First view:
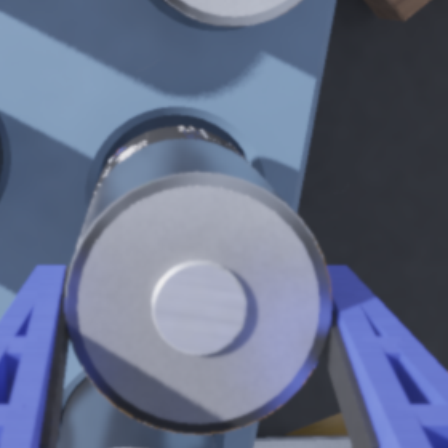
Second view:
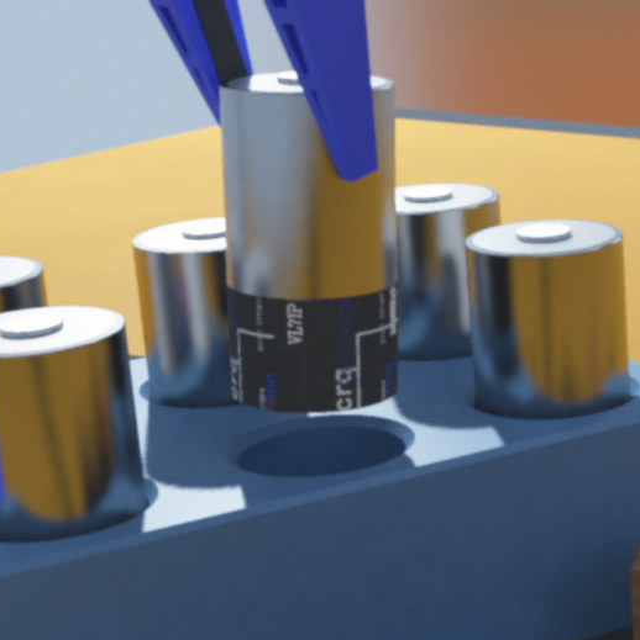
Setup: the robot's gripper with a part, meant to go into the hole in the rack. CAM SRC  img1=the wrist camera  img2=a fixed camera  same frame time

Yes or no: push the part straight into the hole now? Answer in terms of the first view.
No. Swing the part's rear end 4° toward the bottom of the picture, pivoting on its tip. Then slide it straight in.
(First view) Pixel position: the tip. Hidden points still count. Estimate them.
[177, 210]
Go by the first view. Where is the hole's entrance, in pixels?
[176, 196]
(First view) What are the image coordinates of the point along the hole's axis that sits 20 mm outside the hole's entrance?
[178, 222]
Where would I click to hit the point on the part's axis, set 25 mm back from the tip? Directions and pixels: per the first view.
[184, 239]
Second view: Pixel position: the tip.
[315, 390]
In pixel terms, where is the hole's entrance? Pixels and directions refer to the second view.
[320, 444]
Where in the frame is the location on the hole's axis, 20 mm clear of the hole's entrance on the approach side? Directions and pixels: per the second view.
[312, 348]
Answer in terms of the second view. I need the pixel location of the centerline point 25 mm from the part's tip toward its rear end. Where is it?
[312, 267]
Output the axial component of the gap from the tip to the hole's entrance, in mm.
11.3 mm
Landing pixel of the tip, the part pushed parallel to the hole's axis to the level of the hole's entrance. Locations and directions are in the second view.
[320, 444]
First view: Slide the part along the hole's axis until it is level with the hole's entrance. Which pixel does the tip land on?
[176, 196]
